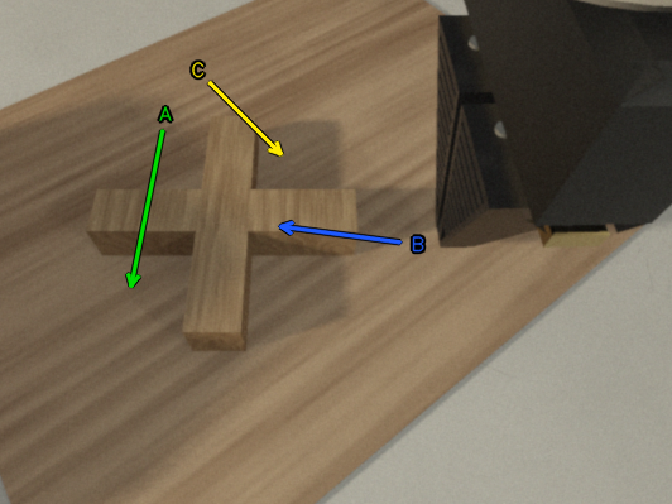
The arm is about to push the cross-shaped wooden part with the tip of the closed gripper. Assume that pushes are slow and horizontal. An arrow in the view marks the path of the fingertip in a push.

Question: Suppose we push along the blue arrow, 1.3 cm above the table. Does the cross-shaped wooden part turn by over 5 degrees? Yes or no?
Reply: No
